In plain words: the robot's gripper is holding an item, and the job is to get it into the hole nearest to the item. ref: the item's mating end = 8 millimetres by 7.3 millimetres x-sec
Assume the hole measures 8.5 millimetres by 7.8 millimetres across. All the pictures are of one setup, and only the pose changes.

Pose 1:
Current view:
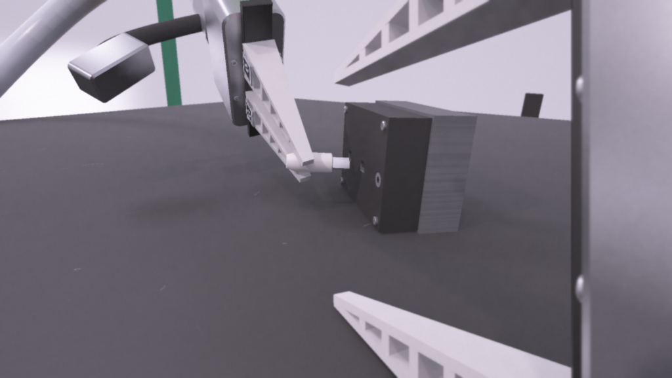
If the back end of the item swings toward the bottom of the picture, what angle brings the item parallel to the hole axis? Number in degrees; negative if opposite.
3

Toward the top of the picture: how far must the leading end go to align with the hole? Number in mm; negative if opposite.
-2
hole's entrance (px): [362, 166]
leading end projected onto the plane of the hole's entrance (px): [362, 163]

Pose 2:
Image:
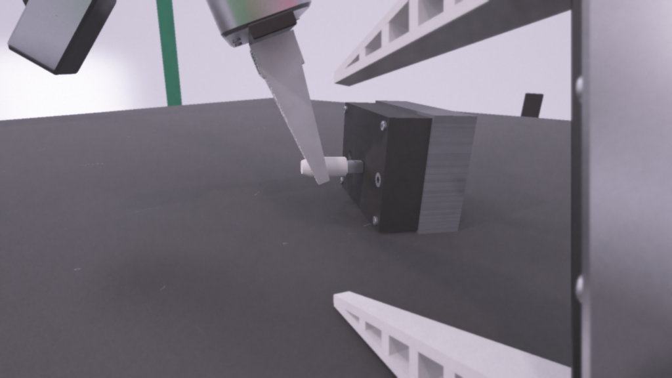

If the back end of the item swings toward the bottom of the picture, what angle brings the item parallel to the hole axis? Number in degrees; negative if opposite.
0

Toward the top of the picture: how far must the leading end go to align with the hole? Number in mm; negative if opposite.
0
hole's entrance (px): [362, 166]
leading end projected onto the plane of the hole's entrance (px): [362, 166]

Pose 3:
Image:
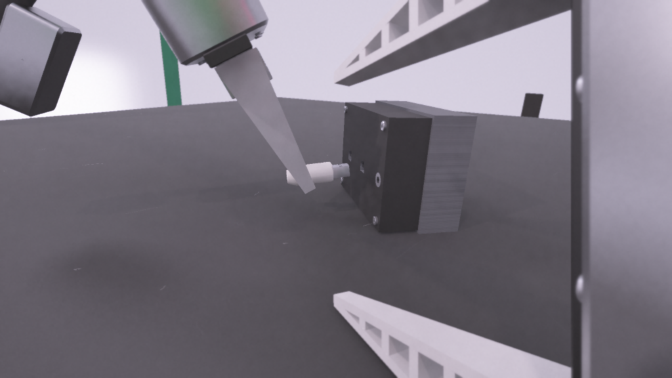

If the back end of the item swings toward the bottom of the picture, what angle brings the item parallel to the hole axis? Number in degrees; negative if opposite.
-6

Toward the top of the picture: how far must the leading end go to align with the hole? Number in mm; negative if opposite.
2
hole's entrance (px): [362, 166]
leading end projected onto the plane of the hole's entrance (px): [362, 169]

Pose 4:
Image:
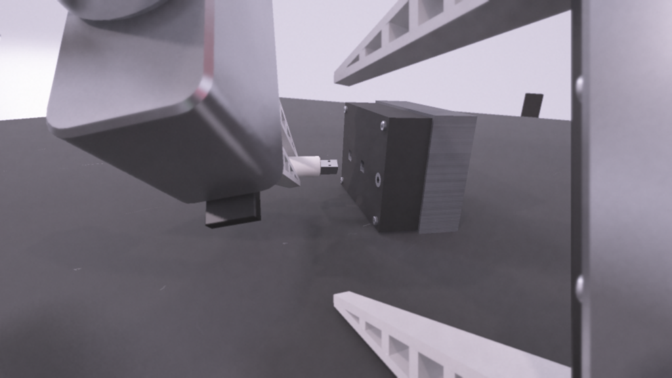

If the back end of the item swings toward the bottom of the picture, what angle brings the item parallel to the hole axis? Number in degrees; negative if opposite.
0

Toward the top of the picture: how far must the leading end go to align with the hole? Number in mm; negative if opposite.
0
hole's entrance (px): [362, 166]
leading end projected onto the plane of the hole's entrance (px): [362, 165]

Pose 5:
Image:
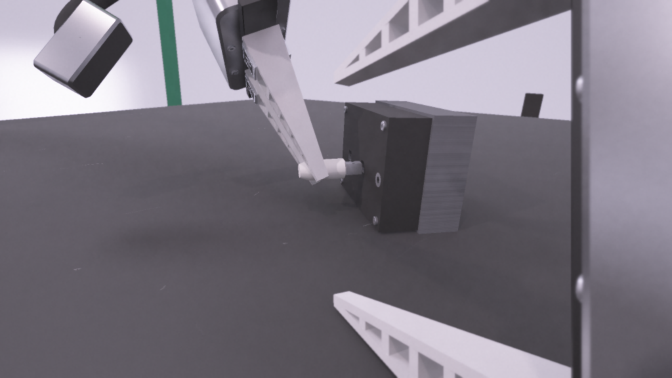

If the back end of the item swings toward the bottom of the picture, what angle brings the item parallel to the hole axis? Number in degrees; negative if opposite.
-2

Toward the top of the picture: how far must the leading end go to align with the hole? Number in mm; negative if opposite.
1
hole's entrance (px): [362, 166]
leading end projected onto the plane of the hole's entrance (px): [363, 167]

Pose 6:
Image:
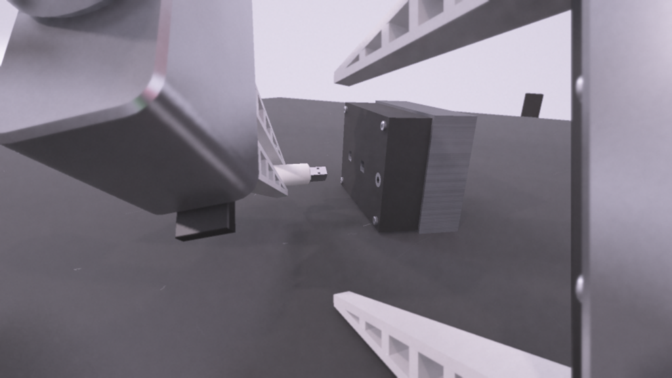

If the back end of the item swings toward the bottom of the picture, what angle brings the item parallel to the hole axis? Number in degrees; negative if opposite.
-2

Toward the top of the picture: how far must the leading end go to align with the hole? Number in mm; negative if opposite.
4
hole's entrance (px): [362, 166]
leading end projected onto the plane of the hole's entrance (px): [363, 172]
